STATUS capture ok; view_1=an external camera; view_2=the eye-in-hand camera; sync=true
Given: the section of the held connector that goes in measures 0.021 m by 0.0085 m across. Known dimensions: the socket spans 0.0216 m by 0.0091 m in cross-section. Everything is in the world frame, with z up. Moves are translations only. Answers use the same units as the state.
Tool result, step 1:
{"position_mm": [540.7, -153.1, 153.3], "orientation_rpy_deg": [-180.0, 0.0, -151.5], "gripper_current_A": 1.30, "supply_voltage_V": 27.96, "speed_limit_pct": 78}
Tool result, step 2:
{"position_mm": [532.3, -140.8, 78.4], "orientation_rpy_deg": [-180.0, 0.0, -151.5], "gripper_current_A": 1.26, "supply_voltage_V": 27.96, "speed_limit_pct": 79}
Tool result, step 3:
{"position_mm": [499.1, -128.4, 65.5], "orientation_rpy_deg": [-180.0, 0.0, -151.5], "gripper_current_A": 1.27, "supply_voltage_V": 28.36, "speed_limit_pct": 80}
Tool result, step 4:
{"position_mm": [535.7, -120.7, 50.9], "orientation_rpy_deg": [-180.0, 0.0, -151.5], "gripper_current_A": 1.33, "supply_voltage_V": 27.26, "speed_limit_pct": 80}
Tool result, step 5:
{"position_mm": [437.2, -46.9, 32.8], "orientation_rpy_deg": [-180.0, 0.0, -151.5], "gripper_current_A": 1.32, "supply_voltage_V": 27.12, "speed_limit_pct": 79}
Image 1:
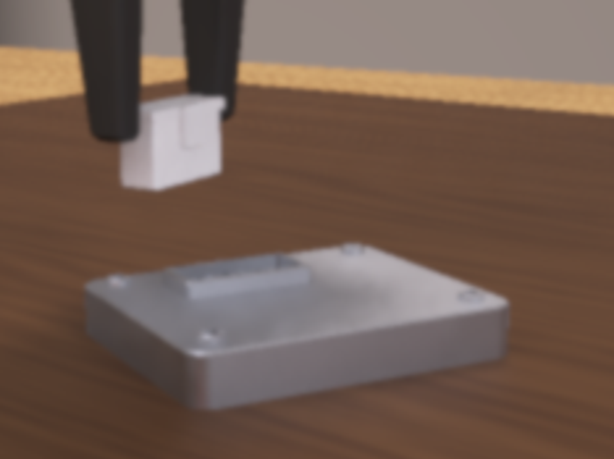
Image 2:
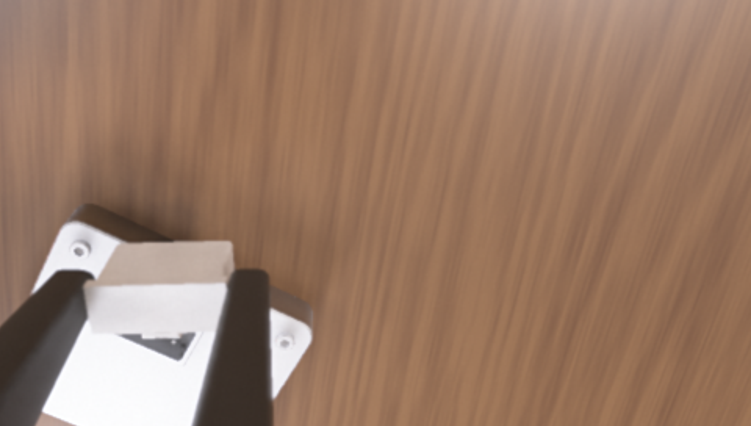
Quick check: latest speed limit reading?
79%
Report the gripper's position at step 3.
[499.1, -128.4, 65.5]
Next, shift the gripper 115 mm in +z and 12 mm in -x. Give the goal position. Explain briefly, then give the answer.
Now at [437.2, -46.9, 32.8]
Move by [-12.0, 0.0, 115.0]
x: 437.2 - 12.0 = 425.2
y: -46.9 + 0.0 = -46.9
z: 32.8 + 115.0 = 147.8
=> [425.2, -46.9, 147.8]
